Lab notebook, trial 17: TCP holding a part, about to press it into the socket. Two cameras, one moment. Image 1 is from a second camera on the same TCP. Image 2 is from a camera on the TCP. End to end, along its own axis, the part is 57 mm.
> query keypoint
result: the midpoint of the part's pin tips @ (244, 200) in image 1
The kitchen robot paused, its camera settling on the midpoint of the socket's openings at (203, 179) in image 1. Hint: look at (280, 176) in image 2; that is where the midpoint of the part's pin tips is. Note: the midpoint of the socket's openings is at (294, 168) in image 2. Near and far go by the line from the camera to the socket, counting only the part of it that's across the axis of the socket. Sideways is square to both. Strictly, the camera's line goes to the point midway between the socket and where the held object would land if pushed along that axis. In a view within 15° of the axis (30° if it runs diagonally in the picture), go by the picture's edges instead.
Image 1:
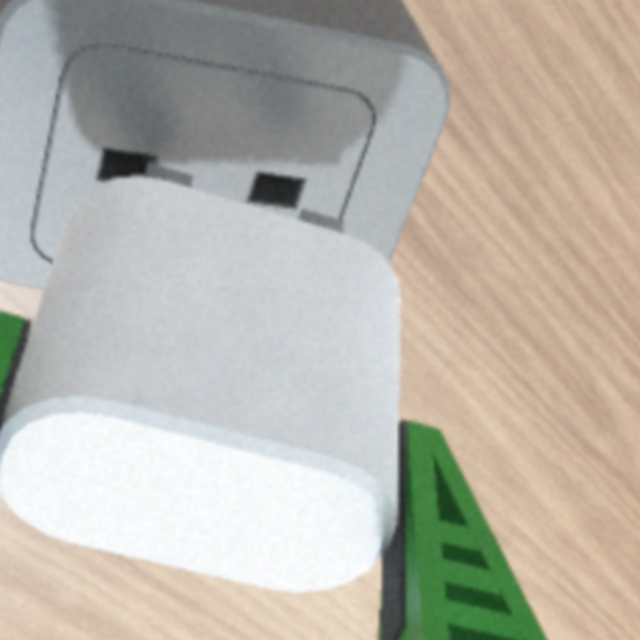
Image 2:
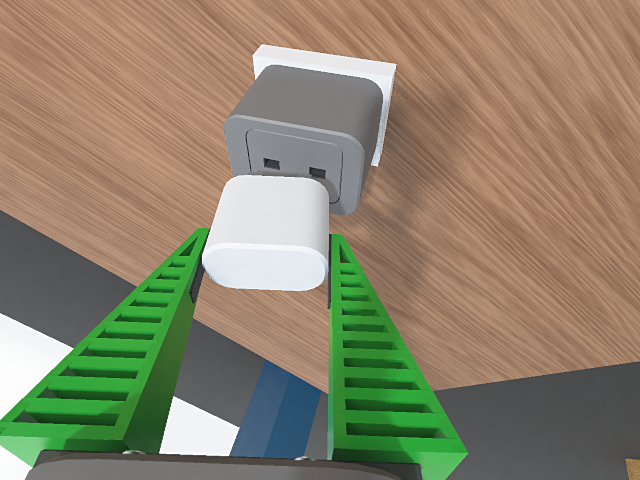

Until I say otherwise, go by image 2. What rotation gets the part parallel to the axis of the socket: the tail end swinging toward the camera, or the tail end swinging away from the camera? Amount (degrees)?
11° away
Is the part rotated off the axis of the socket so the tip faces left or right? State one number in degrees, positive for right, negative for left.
-11
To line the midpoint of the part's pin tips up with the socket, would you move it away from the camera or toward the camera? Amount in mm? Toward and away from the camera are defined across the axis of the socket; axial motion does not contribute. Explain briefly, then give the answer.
Image 2: tip at (280, 176), socket at (294, 168)
Image 1: tip at (244, 200), socket at (203, 179)
Let g be the gap along the axis, d the offset away from image 2's camera, and s the offset to the right in image 2
s ≈ -4.2 mm
In image 2 it looks 5.9 mm out along the axis: 0.69 g + 0.72 d + 0.01 s = 5.9
In image 1 it looks 4.3 mm out along the axis: 0.55 g - 0.54 d - 0.63 s = 4.3
Solving: g = 5.7 mm, d = 2.8 mm
Answer: 2.8 mm toward
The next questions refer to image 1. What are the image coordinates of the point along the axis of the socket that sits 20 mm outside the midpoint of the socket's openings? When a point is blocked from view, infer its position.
(226, 261)
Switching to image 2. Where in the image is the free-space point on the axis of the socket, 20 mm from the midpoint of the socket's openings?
(279, 198)
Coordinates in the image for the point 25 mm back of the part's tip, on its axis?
(274, 211)
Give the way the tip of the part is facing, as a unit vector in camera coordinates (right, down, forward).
[0.02, -0.70, 0.72]
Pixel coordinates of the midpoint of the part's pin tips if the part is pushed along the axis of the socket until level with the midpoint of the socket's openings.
(284, 168)
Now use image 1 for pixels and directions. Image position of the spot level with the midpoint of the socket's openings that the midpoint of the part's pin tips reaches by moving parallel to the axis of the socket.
(238, 179)
